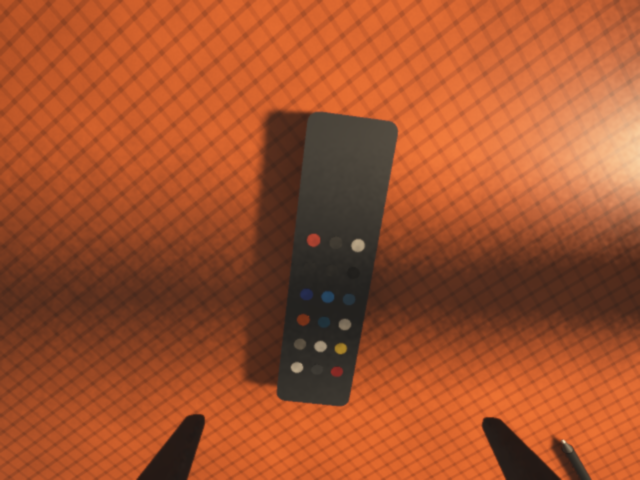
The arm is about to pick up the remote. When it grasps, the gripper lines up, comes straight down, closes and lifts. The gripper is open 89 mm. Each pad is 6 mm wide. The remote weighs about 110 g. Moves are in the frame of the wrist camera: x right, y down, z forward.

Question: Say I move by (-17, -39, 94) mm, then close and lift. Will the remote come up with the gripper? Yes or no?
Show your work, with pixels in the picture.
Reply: Open fingertips: (225, 271) and (381, 274)
Their height above the table: 11 mm
Way in: clear.
The fingers overlap it by 8 mm from their tips.
Width at the pads: 45 mm
Once gripped, the pads press on it about 5° from head-on.
Weight: about 110 g
Center of mass: (330, 270), 1 mm horizontally from the middle of where it's gripped
The pads can hold that.
Answer: Yes
